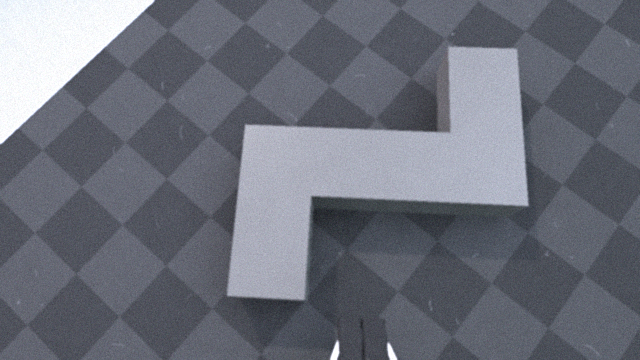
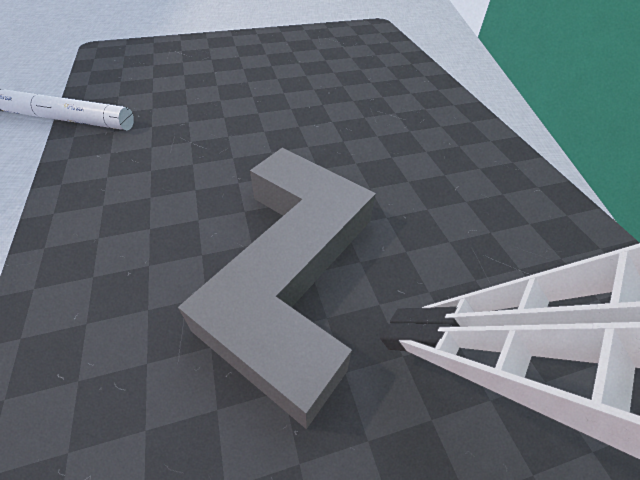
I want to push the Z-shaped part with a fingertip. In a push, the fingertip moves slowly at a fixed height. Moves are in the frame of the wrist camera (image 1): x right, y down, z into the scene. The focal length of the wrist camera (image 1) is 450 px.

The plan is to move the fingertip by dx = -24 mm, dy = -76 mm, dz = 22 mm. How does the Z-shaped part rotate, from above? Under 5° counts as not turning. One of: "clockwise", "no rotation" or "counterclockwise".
clockwise
